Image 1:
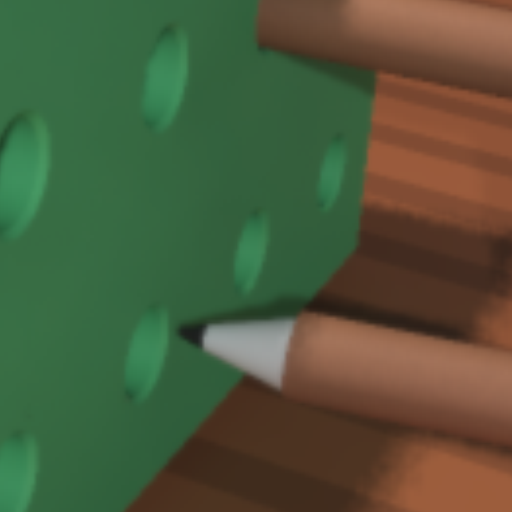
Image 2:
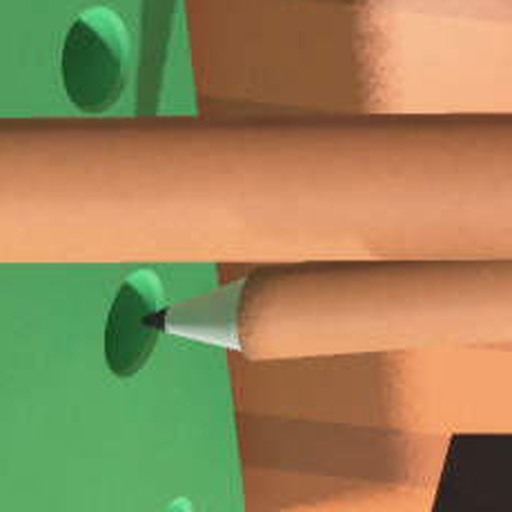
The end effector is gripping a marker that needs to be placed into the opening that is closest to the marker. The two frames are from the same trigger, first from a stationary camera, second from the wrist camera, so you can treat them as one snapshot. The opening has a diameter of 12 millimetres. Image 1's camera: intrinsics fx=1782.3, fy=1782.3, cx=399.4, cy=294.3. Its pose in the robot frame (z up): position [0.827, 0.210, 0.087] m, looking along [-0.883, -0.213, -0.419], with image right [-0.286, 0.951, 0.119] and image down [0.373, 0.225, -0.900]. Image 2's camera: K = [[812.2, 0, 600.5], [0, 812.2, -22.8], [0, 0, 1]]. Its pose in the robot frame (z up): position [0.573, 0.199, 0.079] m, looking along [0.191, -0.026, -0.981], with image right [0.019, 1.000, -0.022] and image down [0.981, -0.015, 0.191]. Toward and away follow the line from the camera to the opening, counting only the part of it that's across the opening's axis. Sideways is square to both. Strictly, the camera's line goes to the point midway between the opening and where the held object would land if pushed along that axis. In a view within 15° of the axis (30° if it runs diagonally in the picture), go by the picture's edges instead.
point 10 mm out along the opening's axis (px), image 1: [219, 372]
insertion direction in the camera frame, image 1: [-0.95, -0.23, 0.21]
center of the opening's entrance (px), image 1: [147, 353]
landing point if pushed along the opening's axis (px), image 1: [155, 325]
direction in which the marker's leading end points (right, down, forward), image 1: [-0.97, -0.19, 0.14]
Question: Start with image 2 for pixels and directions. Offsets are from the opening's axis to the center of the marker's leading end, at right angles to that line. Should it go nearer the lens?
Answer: No
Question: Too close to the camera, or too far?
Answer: Too close.
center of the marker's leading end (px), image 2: [143, 320]
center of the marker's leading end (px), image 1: [178, 331]
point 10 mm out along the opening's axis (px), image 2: [208, 321]
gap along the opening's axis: 3.2 mm
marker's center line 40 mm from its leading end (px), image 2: [443, 297]
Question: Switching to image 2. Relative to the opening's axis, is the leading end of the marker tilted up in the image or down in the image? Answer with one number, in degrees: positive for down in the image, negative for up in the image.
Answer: 3.7
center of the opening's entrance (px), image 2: [135, 322]
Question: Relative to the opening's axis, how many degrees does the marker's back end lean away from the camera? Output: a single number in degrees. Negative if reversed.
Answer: -2.7
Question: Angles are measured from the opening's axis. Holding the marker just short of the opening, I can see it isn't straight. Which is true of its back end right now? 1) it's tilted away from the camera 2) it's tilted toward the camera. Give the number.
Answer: 2
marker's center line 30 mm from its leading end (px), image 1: [406, 378]
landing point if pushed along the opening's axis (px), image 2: [120, 321]
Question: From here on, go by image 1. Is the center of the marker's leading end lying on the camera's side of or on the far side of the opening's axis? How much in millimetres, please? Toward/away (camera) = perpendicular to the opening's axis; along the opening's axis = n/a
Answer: far side, 0.5 mm
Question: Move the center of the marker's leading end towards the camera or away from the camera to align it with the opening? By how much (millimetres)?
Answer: towards, 0.5 mm
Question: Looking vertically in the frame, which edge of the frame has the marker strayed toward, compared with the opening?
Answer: The top edge
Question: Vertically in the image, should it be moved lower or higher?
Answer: Lower
